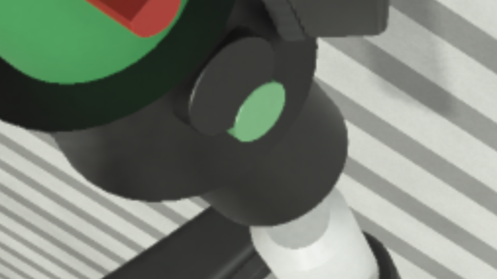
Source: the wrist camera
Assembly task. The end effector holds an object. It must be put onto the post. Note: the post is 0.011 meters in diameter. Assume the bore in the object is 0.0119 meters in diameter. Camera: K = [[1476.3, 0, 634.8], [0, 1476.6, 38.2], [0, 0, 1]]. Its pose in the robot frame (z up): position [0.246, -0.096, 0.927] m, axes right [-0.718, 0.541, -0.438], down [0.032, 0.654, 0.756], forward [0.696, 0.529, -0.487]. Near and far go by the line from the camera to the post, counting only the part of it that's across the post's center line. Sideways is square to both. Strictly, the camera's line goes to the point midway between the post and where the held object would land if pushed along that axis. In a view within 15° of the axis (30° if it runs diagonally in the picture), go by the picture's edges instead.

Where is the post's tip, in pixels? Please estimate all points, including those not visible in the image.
(297, 217)
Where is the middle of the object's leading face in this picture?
(274, 153)
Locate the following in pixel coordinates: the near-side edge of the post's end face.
(313, 243)
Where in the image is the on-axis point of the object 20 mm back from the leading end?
(192, 77)
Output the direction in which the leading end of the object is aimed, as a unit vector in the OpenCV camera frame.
[0.15, 0.42, 0.90]
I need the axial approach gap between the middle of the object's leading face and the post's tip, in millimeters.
12.8 mm
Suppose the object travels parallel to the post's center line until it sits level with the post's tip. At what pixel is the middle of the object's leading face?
(298, 193)
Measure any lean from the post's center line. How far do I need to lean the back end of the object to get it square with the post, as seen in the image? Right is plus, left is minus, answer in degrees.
8°
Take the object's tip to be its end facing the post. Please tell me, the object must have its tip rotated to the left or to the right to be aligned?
To the left.
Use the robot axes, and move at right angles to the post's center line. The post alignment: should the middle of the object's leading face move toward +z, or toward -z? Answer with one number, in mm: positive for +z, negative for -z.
2.4
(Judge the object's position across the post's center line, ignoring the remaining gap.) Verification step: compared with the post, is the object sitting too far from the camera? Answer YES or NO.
YES
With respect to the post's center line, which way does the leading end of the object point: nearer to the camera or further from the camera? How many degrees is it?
Nearer, 6 degrees
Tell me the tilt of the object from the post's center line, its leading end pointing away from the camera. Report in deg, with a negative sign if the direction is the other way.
-6
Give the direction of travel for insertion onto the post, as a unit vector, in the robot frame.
[0.66, 0.74, -0.12]
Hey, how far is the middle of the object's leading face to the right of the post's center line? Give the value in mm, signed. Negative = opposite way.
1.4
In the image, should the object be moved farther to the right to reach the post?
No
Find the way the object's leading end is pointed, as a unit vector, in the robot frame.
[0.53, 0.83, -0.19]
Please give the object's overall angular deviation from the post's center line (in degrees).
10 degrees
